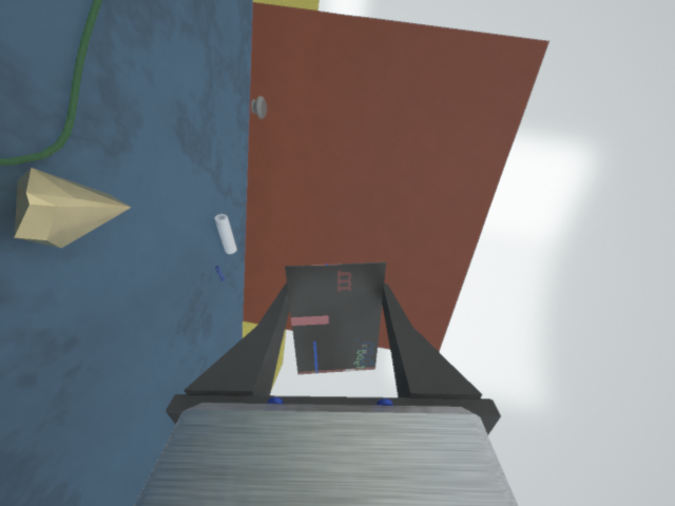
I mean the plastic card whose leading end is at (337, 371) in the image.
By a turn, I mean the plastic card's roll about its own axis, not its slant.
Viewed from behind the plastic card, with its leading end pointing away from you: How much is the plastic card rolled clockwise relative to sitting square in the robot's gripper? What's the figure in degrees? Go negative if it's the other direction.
-5
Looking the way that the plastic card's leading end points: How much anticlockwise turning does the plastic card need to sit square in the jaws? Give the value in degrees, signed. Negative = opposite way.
-5
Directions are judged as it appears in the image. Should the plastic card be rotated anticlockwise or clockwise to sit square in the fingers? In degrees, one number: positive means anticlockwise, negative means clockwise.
-5
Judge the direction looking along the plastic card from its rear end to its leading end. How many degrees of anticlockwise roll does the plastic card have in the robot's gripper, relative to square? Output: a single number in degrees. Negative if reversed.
5
